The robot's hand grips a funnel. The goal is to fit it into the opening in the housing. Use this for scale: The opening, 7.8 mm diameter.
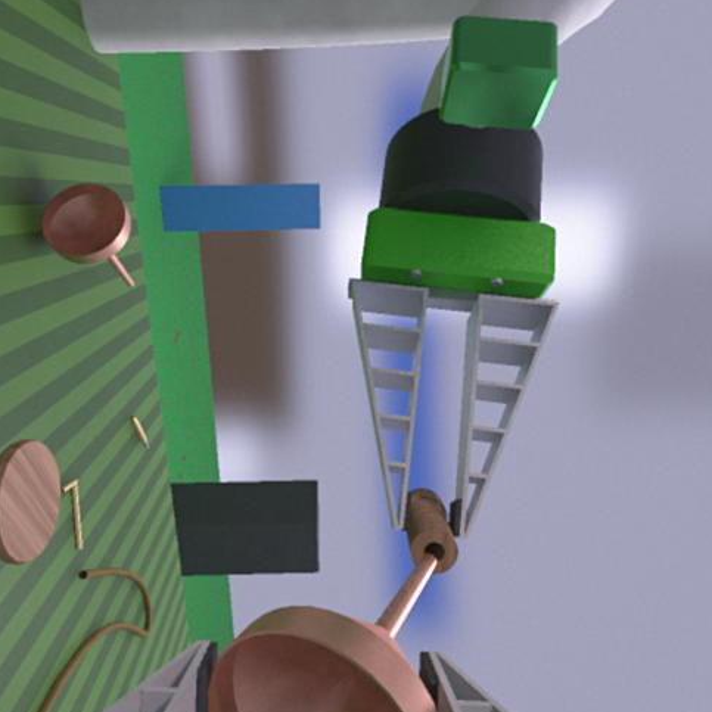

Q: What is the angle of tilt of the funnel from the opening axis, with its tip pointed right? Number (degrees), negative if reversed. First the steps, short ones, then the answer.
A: Tip at (429, 560)
50 mm back along its center line: (378, 640)
If it were straight, that would be at (451, 640)
The difference has a component of 70.5 px left
At about 3.65 px/mm, that's 70.5 / 3.65 = 19.3 mm
Its tail end leans asin(19.3 / 50) = 23° that way, so its tip points right
Answer: 23
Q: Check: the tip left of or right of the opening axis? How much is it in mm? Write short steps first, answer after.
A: Tip at (429, 560), opening at (434, 552)
Gap along the axis ≈ 3.7 mm
Pushed straight in, it lands at (428, 556)
Its miss has a component of 7.3 px left
Scale that way ≈ 2.75 px/mm
Offset = 7.3 / 2.75 = 2.7 mm
Answer: 2.7 mm left
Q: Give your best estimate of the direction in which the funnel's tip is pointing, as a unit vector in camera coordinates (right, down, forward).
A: [0.45, -0.16, 0.88]
